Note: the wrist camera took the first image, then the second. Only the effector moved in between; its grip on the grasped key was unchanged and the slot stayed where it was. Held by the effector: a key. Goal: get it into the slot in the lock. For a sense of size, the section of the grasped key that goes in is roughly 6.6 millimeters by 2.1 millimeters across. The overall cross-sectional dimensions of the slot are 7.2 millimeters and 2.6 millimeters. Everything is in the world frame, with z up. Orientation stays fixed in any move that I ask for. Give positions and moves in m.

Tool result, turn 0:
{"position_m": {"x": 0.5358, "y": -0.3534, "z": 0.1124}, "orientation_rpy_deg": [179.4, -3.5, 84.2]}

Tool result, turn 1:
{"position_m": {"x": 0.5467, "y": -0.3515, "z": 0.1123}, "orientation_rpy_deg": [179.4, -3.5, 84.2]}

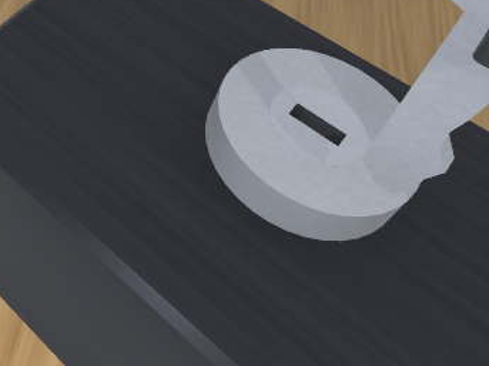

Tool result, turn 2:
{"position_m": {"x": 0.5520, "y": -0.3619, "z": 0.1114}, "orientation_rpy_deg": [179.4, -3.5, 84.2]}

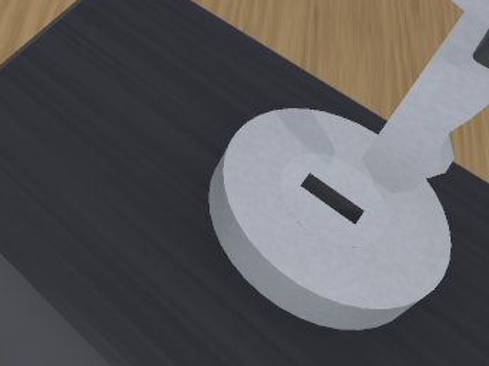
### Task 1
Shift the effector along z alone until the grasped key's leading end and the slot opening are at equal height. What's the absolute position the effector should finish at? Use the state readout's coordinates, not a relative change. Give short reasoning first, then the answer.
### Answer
Now at {"x": 0.5520, "y": -0.3619, "z": 0.1114}
Move by {"x": 0.0000, "y": 0.0000, "z": -0.0092}
x: 0.5520 + 0.0000 = 0.5520
y: -0.3619 + 0.0000 = -0.3619
z: 0.1114 - 0.0092 = 0.1022
So: {"x": 0.5520, "y": -0.3619, "z": 0.1022}
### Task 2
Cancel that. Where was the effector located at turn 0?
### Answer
{"x": 0.5358, "y": -0.3534, "z": 0.1124}
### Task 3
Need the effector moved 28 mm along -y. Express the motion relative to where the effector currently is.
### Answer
{"x": 0.0000, "y": -0.0280, "z": 0.0000}
